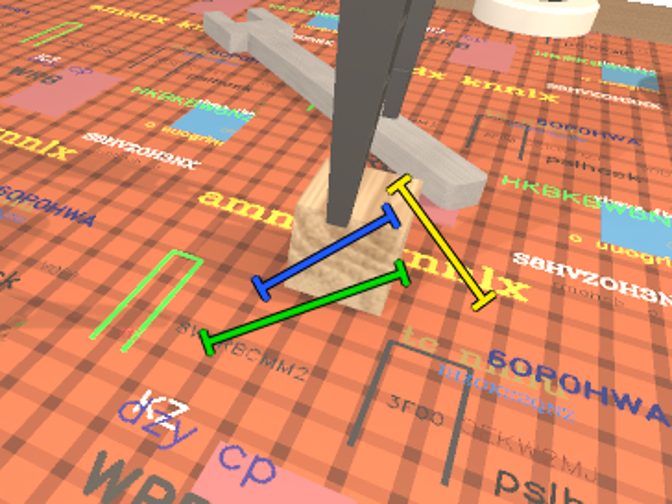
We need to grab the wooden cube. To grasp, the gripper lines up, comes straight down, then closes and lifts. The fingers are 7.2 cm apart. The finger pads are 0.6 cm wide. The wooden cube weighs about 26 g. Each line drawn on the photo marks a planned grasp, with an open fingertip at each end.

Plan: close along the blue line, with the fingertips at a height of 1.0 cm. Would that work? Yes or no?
Yes
